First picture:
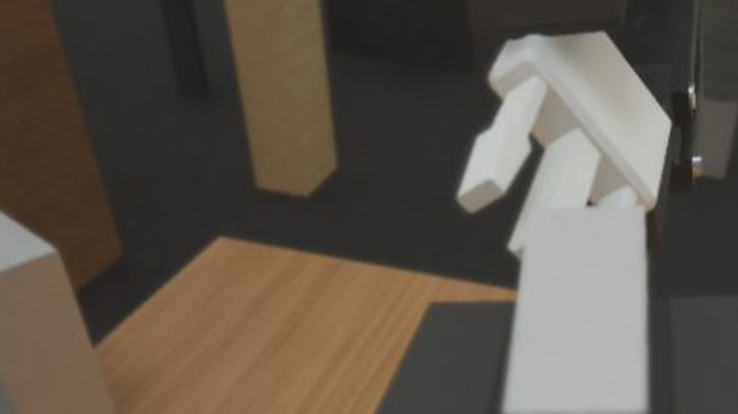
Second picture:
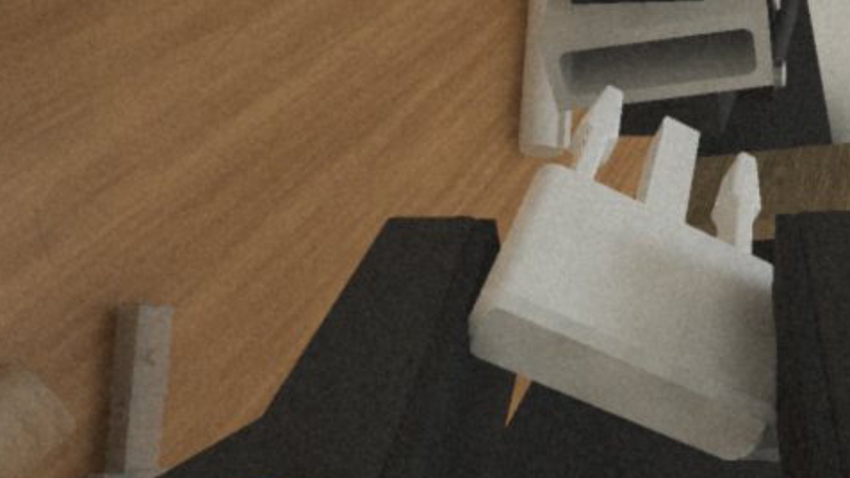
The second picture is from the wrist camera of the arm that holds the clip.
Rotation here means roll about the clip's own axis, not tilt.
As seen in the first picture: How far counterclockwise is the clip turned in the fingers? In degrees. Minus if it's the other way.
+28
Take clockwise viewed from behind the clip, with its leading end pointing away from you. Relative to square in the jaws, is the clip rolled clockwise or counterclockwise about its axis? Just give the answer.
clockwise
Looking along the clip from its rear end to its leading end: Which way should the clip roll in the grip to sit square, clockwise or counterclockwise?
counterclockwise
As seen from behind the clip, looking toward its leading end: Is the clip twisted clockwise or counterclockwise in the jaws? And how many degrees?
clockwise, 28 degrees
